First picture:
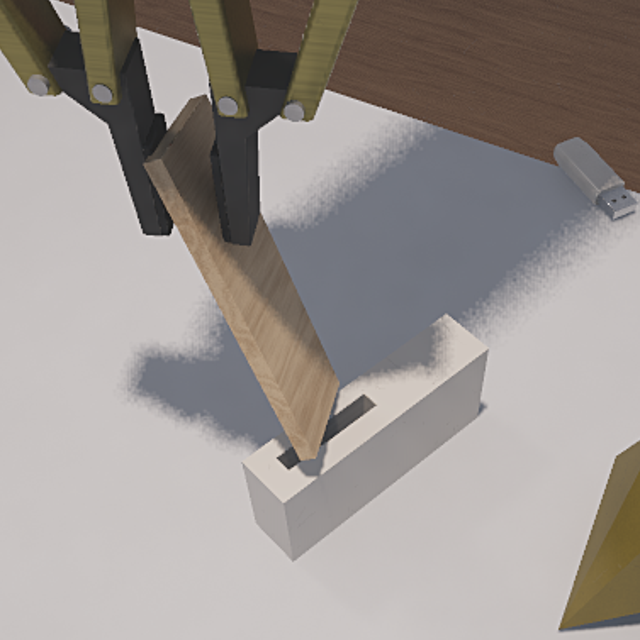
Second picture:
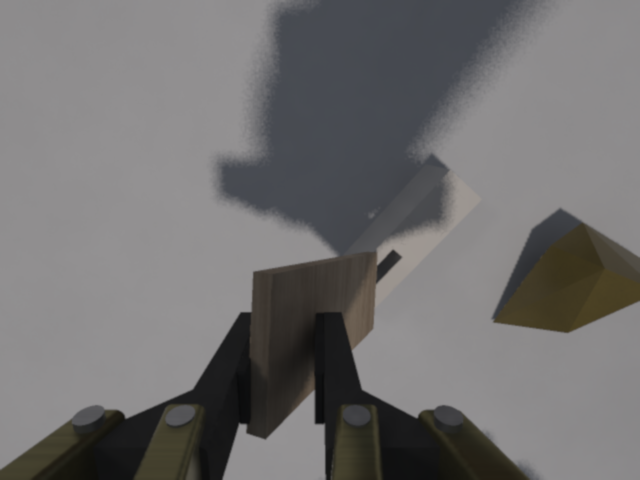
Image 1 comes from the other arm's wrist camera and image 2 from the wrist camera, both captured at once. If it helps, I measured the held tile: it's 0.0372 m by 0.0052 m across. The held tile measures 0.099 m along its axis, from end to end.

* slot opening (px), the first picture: (327, 430)
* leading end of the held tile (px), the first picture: (321, 420)
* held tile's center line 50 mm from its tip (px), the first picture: (256, 290)
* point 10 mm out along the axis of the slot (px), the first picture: (325, 413)
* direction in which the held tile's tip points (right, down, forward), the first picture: [0.34, 0.68, 0.65]
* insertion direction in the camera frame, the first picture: [0.01, 0.48, 0.88]
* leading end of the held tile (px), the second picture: (370, 290)
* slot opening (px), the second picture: (371, 280)
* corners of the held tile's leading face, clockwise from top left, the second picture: (367, 251), (377, 252), (373, 328), (363, 327)
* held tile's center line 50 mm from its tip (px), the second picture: (335, 310)
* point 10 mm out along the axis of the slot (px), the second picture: (374, 288)
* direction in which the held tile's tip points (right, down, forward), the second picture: [0.38, -0.01, 0.92]
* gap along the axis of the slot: 7.7 mm
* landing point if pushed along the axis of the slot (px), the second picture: (368, 283)
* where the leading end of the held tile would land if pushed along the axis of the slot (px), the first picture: (322, 434)
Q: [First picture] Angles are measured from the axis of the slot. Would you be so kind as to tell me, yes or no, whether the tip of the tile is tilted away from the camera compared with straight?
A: No
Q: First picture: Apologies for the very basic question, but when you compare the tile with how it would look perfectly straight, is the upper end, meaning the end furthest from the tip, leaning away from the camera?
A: Yes
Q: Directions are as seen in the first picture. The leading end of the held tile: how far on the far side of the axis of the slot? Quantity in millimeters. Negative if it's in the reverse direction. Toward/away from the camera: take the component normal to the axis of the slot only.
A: -1.3
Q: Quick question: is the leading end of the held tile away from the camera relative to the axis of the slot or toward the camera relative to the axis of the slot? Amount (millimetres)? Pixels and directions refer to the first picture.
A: toward, 1.3 mm
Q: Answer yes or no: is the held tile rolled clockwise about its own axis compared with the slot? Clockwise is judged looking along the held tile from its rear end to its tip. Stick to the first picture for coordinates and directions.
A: no
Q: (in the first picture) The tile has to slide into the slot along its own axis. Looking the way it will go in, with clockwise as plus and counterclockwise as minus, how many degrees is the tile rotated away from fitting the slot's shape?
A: -40°
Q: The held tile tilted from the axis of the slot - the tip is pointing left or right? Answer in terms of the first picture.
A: right
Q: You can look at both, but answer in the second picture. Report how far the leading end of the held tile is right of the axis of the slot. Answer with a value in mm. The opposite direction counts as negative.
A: -1.9
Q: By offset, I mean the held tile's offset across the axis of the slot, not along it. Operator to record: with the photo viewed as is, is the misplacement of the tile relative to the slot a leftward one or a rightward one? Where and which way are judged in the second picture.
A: Leftward
